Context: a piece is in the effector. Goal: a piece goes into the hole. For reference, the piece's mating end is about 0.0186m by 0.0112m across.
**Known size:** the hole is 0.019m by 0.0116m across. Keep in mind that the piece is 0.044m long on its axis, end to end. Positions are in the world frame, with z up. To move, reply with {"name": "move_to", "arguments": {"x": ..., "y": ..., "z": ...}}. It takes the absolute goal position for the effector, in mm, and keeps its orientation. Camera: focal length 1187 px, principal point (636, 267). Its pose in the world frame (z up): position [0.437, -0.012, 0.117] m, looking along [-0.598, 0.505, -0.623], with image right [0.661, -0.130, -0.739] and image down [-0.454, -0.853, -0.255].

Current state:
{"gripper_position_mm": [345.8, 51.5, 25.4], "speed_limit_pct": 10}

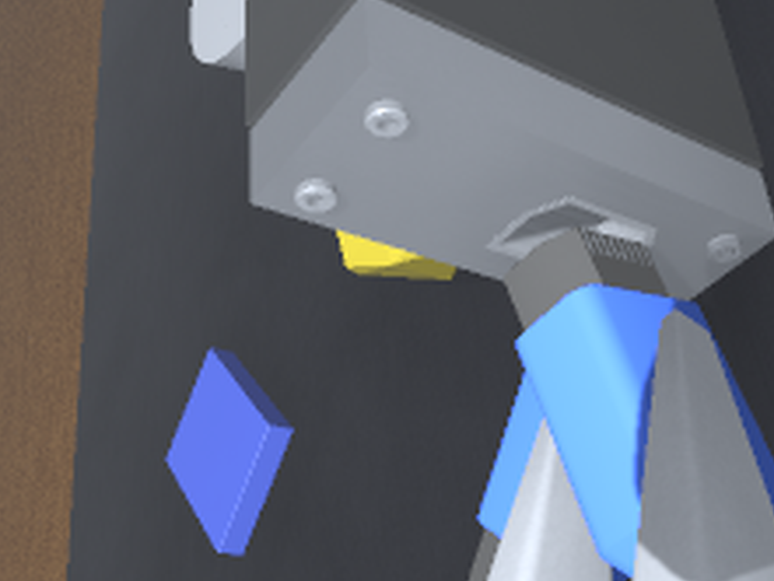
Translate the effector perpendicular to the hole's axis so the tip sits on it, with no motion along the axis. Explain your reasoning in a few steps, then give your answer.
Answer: Now at [345.8, 51.5, 25.4]
Move by [-2.3, -0.1, -2.9]
x: 345.8 - 2.3 = 343.5
y: 51.5 - 0.1 = 51.4
z: 25.4 - 2.9 = 22.5
Final answer: {"name": "move_to", "arguments": {"x": 343.5, "y": 51.4, "z": 22.5}}

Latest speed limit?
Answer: 10%
